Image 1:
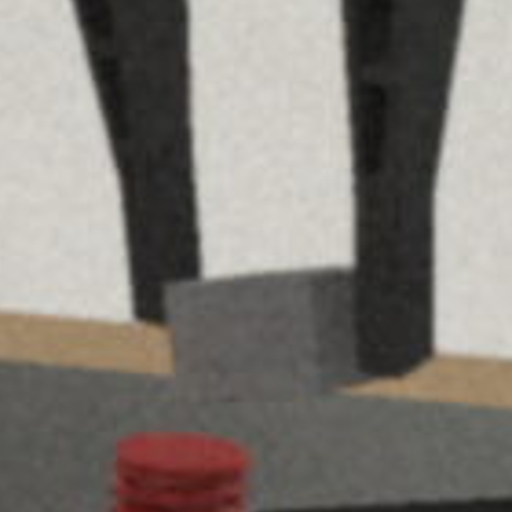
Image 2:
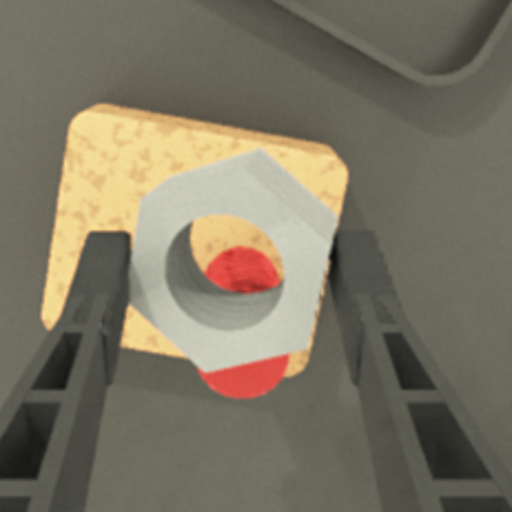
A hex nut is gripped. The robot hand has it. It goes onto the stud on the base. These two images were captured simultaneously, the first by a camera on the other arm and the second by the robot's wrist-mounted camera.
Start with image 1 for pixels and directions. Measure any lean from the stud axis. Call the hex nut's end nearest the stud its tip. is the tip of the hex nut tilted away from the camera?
no
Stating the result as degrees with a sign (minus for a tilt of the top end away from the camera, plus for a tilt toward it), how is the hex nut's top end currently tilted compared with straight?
-5.2°
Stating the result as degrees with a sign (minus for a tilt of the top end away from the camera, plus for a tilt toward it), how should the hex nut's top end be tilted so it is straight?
+5.2°
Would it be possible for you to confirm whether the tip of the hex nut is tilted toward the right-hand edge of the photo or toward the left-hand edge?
It is tilted toward the right-hand edge.
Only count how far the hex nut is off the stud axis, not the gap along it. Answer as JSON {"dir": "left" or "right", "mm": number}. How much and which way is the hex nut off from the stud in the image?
{"dir": "right", "mm": 14.8}
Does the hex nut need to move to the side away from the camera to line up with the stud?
No
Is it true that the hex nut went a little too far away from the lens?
Yes
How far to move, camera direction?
20.7 mm toward the camera.
